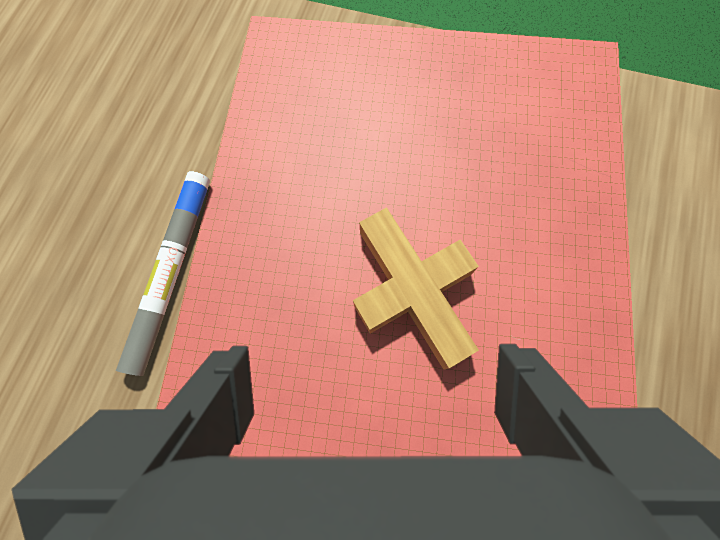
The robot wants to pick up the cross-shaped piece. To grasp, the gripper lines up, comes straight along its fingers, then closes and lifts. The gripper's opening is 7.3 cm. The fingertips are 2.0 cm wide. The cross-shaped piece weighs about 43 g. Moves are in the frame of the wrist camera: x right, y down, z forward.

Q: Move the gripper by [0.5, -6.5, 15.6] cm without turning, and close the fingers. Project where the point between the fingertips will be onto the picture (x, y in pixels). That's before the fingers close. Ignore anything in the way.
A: [373, 223]

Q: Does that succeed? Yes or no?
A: Yes
